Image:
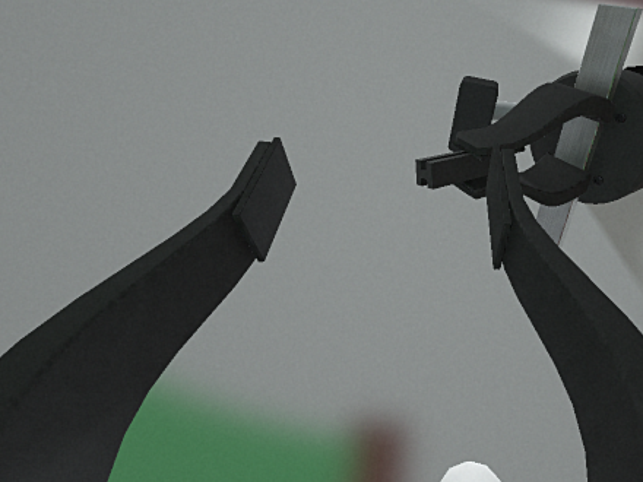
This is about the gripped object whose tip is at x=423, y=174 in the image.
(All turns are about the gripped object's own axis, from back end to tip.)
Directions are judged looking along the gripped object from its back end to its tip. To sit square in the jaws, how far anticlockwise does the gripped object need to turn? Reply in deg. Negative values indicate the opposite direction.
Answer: 17
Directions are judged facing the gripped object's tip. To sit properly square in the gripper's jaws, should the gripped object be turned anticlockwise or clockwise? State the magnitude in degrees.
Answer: Clockwise, 17°
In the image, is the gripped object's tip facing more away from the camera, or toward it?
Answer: Toward
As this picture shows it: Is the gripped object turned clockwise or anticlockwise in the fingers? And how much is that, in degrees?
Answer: Anticlockwise, 17°
